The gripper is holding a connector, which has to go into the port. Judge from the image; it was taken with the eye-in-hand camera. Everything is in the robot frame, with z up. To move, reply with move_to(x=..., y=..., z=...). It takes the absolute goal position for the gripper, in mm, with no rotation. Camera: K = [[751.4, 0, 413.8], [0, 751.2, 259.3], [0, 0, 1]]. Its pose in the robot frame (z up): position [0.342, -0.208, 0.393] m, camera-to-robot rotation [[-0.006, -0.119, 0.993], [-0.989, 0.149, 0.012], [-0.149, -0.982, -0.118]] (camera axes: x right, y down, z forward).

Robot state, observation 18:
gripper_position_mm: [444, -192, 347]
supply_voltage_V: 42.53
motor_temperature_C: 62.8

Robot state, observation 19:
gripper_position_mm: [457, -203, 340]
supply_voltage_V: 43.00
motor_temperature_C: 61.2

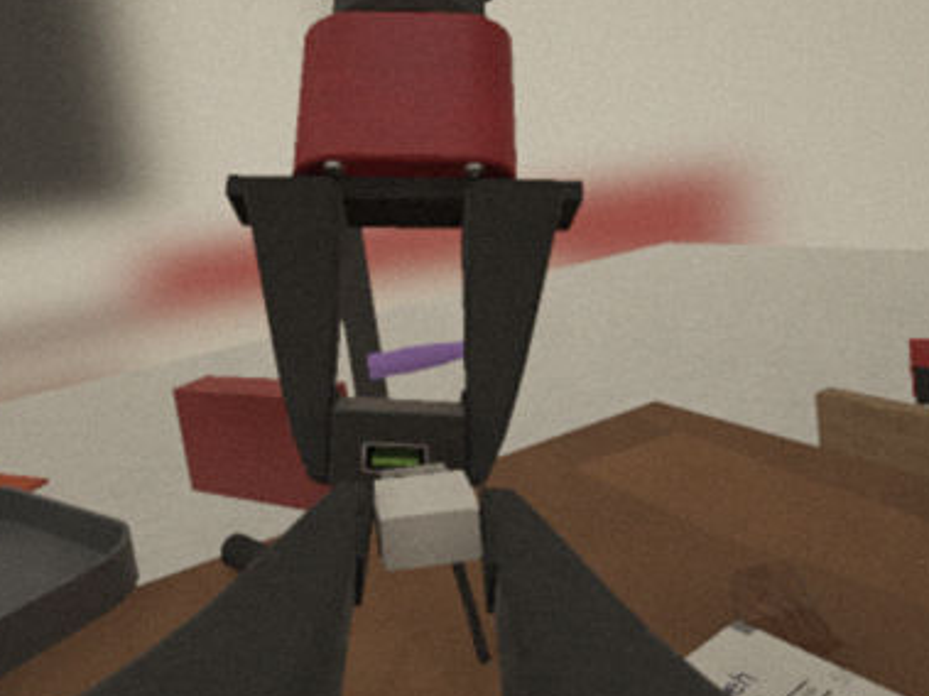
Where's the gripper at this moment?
[457, -203, 340]
